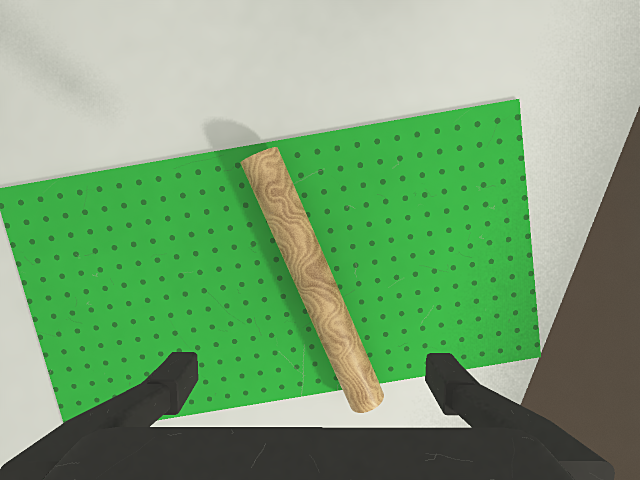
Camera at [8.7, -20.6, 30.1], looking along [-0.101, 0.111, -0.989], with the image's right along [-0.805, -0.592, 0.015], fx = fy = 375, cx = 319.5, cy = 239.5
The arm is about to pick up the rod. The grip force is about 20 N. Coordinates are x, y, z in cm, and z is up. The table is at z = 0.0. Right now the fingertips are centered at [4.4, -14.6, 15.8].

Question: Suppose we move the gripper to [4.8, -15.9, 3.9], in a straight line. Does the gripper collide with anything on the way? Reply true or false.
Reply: false

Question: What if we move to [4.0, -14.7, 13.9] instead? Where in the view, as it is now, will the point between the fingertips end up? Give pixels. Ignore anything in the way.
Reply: [322, 351]

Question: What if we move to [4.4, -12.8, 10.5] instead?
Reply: [293, 345]

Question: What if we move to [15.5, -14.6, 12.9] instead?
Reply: [115, 201]

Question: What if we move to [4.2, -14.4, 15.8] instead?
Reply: [312, 374]

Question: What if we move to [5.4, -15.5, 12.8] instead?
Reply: [306, 311]

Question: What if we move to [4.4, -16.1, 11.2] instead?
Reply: [328, 303]

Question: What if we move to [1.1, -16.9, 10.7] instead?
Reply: [385, 324]

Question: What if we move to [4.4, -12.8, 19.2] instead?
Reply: [278, 462]
